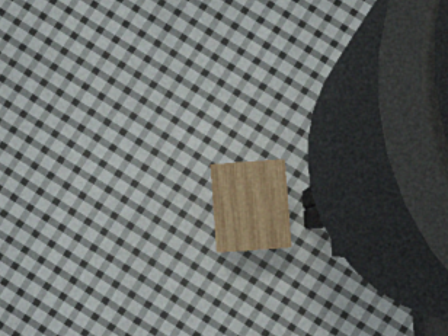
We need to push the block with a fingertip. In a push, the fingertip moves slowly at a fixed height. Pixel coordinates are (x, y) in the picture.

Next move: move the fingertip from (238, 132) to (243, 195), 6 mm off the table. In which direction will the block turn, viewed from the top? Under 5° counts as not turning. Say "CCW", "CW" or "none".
none

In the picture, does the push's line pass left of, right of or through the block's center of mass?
Through it

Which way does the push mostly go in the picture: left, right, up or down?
down
